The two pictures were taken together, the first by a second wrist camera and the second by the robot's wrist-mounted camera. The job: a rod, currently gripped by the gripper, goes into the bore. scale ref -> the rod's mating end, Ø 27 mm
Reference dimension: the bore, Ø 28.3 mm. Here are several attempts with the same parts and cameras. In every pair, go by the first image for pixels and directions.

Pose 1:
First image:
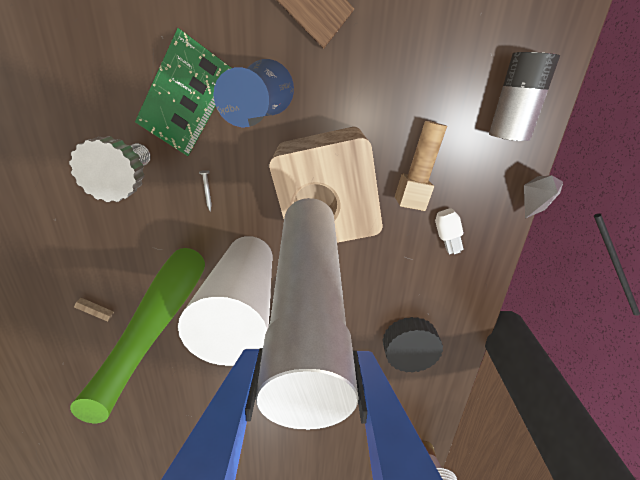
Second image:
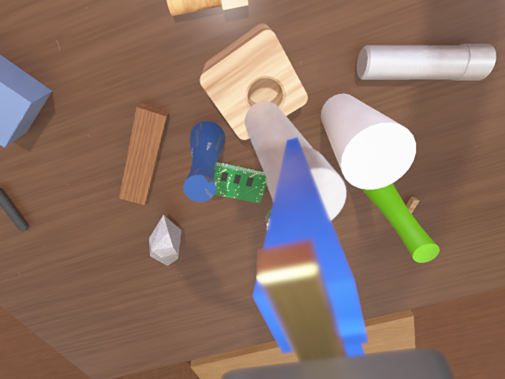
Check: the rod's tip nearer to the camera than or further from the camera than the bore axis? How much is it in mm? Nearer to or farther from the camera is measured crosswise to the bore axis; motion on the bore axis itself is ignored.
nearer, 6.0 mm

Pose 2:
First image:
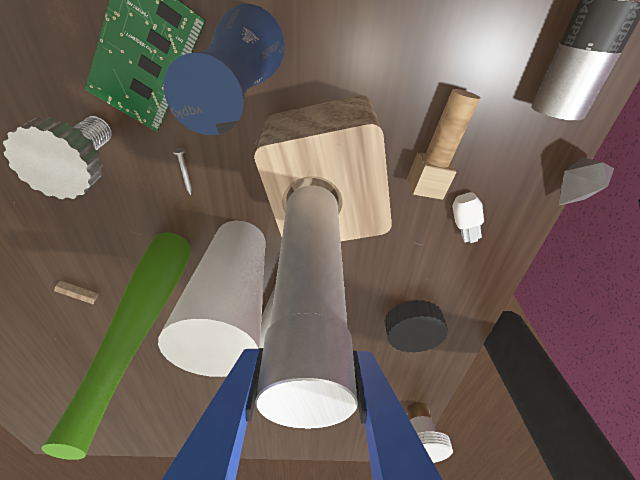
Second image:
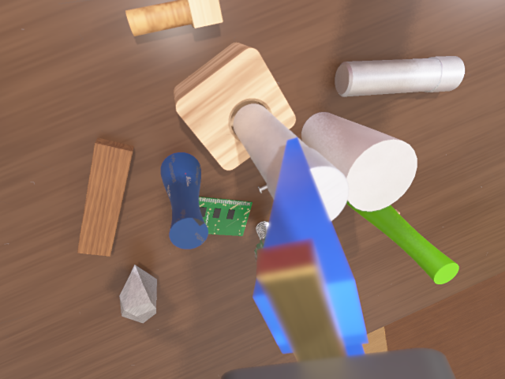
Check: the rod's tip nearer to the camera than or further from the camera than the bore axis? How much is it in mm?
0.0 mm

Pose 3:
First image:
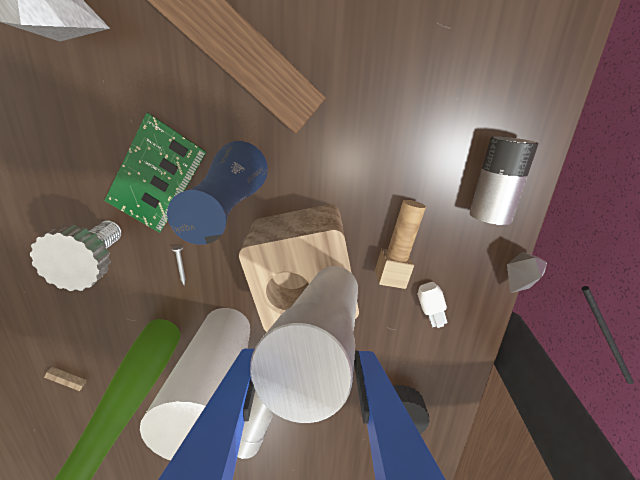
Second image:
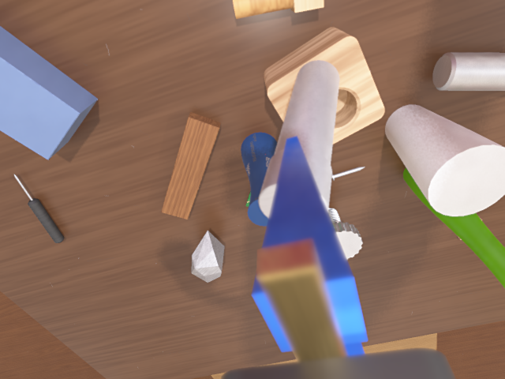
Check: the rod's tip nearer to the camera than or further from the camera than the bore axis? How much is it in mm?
nearer, 9.7 mm

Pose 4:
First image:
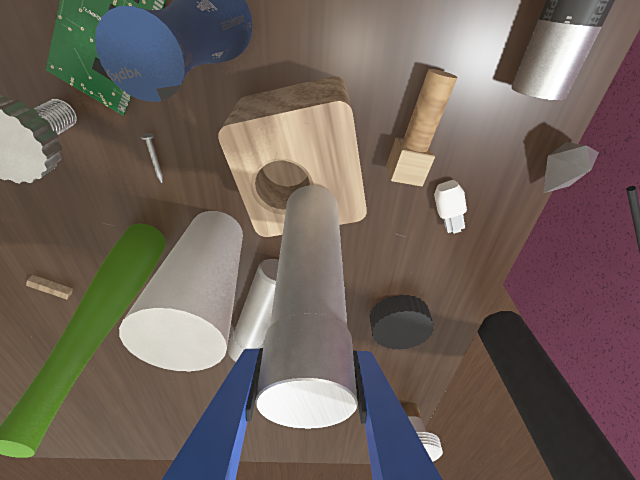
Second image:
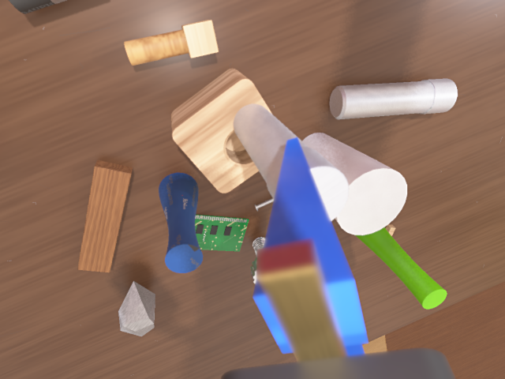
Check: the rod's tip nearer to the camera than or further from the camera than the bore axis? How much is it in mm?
further, 8.8 mm

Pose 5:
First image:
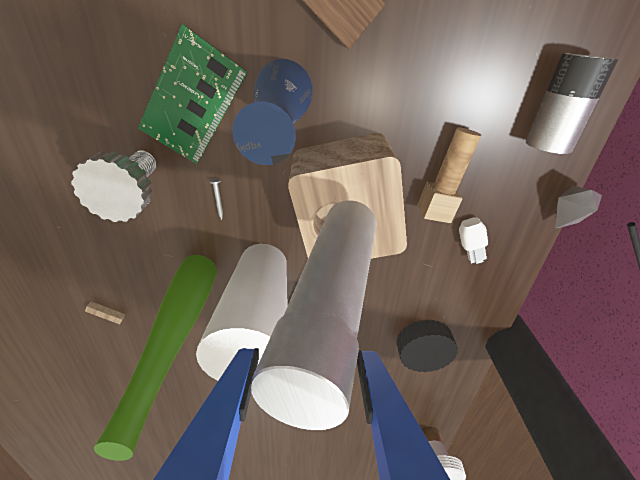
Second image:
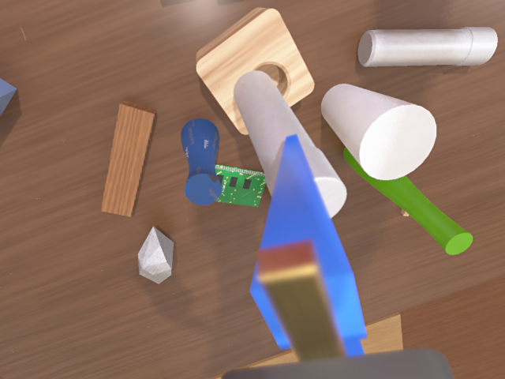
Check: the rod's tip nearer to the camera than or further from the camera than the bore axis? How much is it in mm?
nearer, 11.8 mm

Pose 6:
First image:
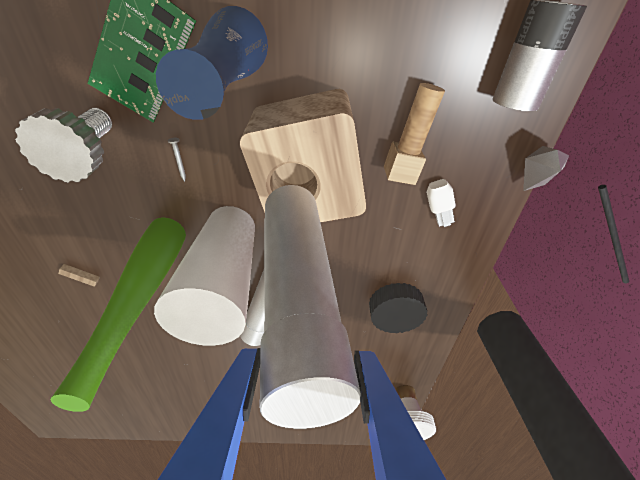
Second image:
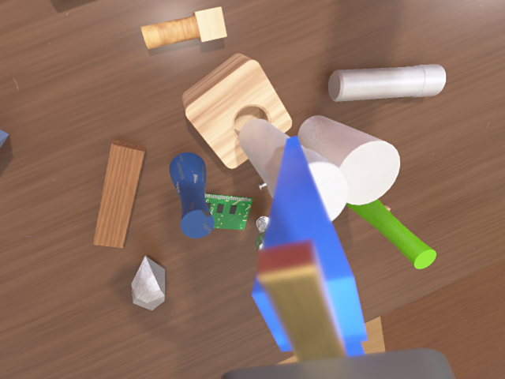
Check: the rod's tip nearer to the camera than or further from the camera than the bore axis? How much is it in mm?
nearer, 3.3 mm
